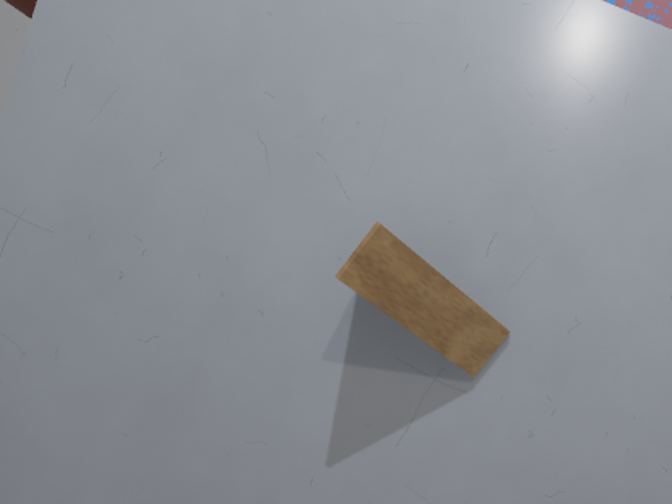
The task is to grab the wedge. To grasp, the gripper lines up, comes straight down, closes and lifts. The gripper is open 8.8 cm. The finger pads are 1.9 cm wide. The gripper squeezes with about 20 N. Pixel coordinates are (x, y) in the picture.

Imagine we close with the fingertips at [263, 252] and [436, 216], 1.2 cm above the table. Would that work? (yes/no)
no
